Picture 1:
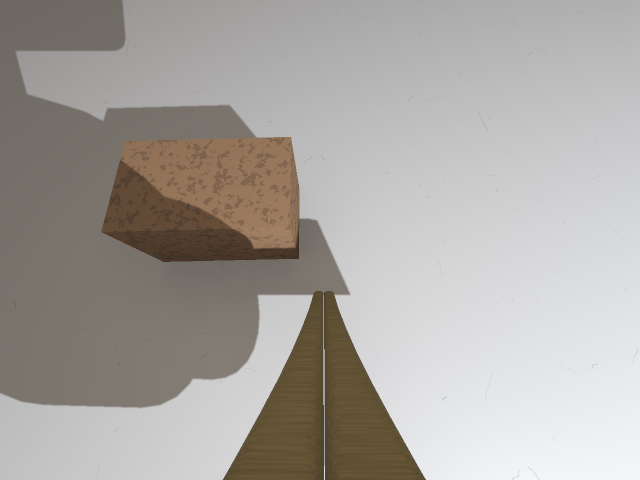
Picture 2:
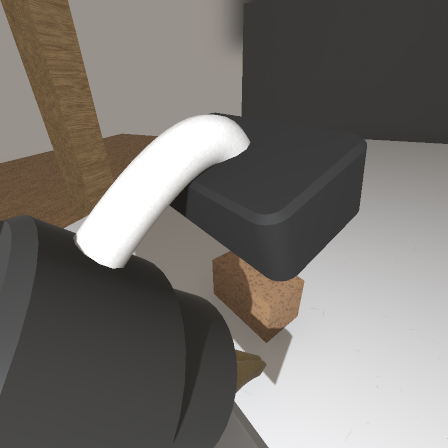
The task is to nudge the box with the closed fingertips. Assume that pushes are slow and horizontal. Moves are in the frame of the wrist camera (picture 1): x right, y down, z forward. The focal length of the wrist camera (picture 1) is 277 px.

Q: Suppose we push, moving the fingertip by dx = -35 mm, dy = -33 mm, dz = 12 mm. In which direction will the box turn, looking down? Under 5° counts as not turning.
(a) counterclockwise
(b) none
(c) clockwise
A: a
